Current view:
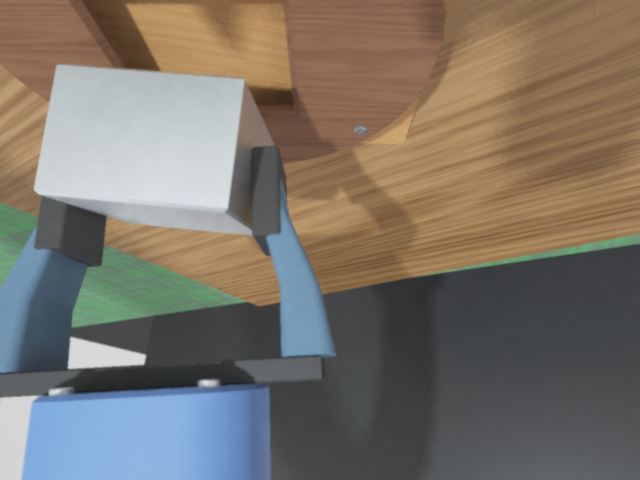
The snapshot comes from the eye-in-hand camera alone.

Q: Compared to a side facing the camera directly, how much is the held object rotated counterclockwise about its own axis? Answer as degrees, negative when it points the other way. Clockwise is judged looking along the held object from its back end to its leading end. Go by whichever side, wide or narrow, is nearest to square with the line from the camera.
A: 23.2
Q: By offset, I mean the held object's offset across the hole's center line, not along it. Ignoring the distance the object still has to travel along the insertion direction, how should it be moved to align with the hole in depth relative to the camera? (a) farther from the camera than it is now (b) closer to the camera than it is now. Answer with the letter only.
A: b
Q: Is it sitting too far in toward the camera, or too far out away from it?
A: Too far out away from it
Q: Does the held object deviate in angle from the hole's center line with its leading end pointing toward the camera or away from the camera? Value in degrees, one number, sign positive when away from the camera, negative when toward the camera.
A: -12.6
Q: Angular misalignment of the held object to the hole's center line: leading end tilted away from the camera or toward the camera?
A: Toward
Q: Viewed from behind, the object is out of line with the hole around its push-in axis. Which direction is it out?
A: Counterclockwise
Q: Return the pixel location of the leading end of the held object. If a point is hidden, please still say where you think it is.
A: (184, 109)
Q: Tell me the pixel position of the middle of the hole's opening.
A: (202, 64)
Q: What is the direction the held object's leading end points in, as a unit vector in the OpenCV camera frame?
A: [0.11, -0.99, 0.11]
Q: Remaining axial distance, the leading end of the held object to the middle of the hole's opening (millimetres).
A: 12.1 mm
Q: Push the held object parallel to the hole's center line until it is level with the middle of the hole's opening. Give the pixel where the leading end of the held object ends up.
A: (189, 76)
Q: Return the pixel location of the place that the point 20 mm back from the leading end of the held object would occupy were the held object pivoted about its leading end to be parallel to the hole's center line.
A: (177, 166)
